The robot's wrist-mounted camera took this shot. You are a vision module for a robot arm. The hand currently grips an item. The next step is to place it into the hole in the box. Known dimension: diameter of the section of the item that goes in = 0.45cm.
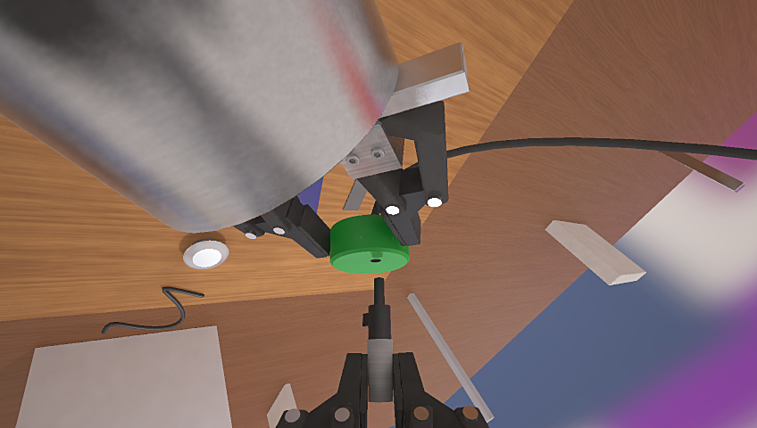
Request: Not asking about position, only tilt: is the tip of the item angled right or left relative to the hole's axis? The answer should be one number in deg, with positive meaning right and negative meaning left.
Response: 2
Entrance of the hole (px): [375, 260]
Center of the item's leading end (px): [379, 278]
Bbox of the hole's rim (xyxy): [370, 259, 381, 262]
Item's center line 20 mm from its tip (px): [379, 327]
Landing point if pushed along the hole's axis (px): [378, 261]
